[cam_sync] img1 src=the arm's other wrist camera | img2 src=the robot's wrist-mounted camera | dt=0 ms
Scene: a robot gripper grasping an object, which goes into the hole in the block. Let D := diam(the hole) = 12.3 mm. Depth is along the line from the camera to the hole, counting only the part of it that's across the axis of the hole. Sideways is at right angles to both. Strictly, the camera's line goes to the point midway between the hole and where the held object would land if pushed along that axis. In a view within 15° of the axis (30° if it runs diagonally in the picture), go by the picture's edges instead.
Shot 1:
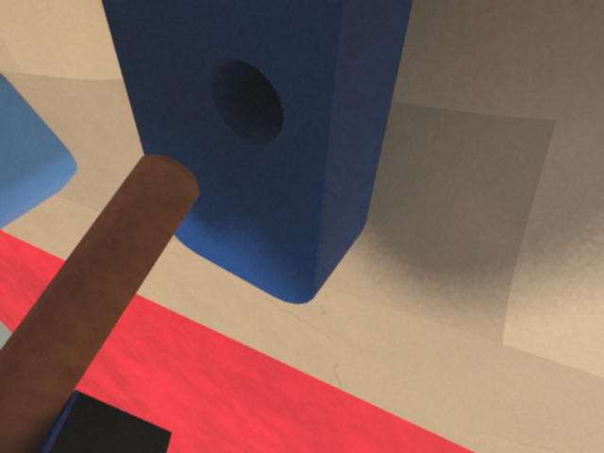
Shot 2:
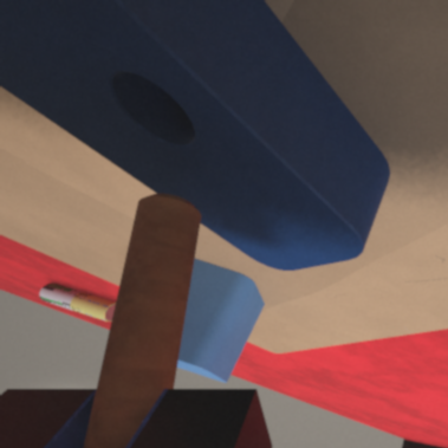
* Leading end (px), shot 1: (175, 169)
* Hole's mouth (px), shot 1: (245, 105)
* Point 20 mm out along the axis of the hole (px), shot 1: (134, 184)
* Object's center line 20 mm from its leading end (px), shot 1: (95, 286)
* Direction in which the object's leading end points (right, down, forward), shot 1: [0.43, -0.83, 0.37]
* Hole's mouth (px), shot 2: (154, 113)
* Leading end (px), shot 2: (172, 203)
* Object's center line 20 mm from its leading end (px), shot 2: (151, 312)
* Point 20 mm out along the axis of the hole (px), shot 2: (66, 210)
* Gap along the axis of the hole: 7.3 mm
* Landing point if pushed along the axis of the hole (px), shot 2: (193, 175)
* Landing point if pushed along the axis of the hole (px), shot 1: (207, 146)
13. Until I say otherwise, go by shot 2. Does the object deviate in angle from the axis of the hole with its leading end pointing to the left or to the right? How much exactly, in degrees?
19° left
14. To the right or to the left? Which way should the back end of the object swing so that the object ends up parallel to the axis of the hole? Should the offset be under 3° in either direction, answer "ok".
Left
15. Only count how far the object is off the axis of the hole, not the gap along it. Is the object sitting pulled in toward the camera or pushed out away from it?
Pushed out away from the camera, 8.8 mm.
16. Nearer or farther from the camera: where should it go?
nearer
